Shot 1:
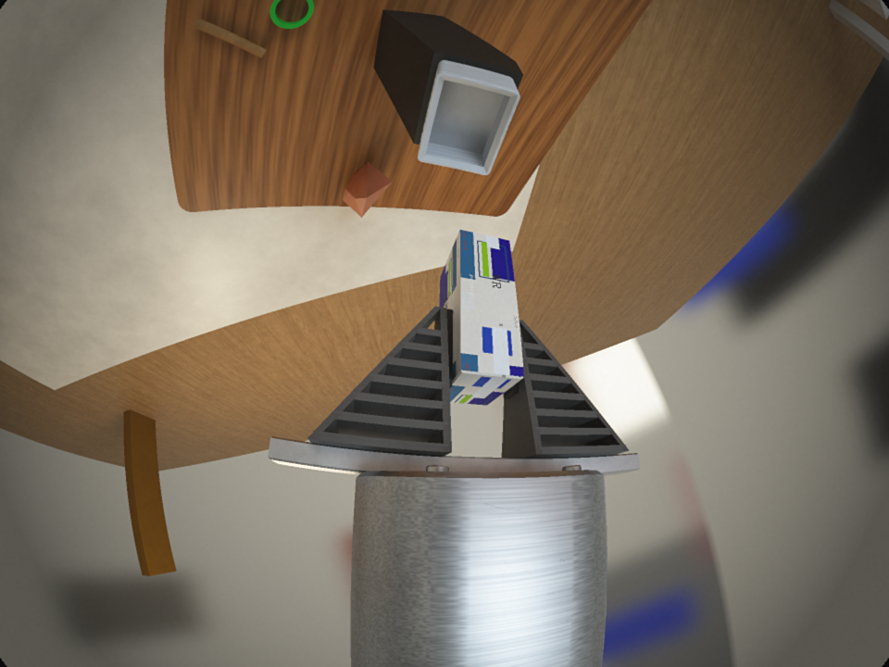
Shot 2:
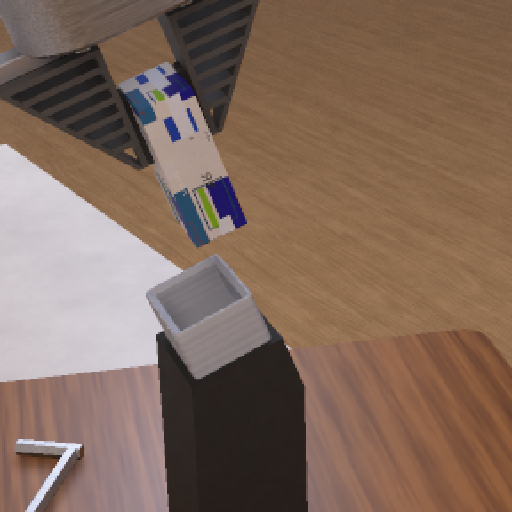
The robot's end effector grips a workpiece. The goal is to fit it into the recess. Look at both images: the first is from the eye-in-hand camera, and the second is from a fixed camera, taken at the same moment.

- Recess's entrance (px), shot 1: [465, 127]
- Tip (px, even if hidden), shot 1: [472, 258]
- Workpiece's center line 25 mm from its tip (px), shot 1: [474, 313]
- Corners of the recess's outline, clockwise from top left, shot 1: [443, 81], [511, 98], [483, 169], [425, 156]
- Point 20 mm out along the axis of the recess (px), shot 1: [466, 151]
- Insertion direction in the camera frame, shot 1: [0.04, -0.87, 0.50]
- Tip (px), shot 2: [210, 220]
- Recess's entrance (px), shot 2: [196, 293]
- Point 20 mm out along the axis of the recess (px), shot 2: [175, 249]
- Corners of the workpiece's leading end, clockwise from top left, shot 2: [176, 216], [221, 194], [246, 224], [198, 247]
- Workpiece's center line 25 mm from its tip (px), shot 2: [183, 158]
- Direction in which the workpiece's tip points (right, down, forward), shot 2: [0.31, 0.80, 0.51]
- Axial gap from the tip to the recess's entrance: 40.4 mm
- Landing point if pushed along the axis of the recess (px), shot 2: [253, 313]
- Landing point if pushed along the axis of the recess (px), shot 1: [471, 195]

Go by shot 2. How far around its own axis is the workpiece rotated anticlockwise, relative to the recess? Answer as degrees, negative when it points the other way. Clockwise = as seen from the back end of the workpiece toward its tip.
-2

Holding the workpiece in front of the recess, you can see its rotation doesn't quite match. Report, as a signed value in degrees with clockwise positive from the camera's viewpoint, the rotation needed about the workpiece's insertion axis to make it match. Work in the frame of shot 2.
-2 degrees

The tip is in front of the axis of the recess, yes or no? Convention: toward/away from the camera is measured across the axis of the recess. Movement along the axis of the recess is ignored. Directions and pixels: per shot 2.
Yes

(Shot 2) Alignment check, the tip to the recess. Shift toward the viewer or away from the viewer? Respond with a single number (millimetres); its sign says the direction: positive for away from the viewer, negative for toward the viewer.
32.1

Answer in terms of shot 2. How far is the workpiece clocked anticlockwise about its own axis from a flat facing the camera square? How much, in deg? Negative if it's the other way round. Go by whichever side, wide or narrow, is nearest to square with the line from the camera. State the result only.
7

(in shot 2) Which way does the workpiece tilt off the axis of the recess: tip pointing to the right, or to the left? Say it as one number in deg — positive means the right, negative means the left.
-1

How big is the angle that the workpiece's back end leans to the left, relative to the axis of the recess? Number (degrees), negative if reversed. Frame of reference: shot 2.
-1
